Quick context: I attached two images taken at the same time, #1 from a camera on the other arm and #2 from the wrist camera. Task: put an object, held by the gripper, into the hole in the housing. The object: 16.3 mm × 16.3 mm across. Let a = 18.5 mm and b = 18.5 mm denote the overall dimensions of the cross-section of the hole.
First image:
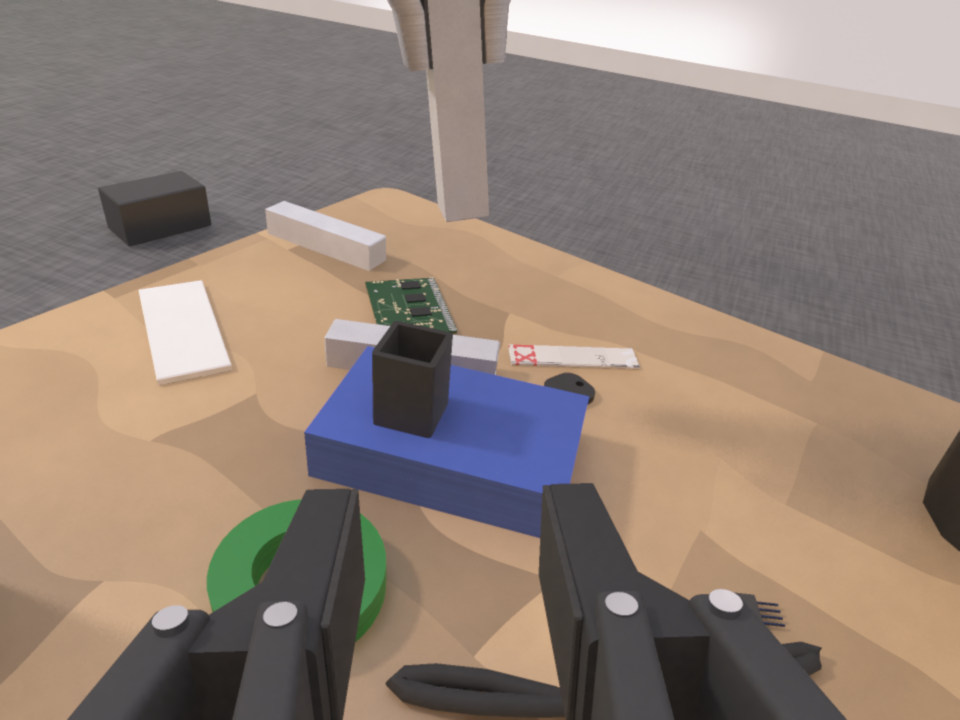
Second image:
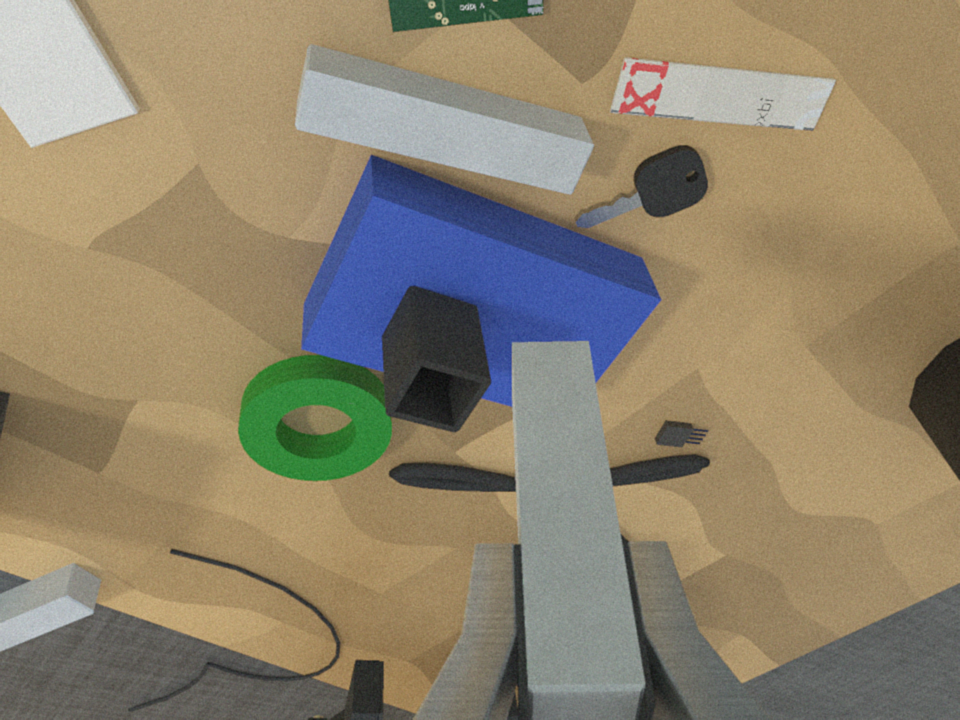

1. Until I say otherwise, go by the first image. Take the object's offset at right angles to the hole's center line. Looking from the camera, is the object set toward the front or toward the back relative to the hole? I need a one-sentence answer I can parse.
It is set toward the back.

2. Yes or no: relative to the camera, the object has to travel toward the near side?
Yes

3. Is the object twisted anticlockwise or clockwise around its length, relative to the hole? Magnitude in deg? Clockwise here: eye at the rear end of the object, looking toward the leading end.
Anticlockwise, 28°

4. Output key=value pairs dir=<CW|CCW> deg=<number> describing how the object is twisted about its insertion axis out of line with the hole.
dir=CCW deg=28

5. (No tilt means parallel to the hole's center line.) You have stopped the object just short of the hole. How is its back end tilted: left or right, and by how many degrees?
Left, 8°

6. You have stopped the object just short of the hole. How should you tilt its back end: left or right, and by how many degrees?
Right, 8°

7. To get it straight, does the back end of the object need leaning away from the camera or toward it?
Toward the camera

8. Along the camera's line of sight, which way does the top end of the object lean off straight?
Away from the camera
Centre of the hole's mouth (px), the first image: [413, 343]
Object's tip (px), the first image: [463, 212]
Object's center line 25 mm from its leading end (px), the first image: [458, 145]
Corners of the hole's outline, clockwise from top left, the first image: [398, 324], [446, 335], [430, 363], [379, 351]
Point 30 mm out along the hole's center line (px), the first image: [415, 268]
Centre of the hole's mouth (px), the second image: [438, 397]
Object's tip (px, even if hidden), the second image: [549, 368]
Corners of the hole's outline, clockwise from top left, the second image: [421, 366], [482, 383], [453, 426], [394, 411]
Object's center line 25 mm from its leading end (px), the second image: [557, 450]
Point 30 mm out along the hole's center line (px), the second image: [448, 482]
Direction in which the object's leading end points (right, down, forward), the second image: [0.00, -0.63, 0.77]
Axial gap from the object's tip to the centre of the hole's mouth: 32 mm
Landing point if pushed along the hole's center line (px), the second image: [525, 280]
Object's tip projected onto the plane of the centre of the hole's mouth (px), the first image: [457, 286]
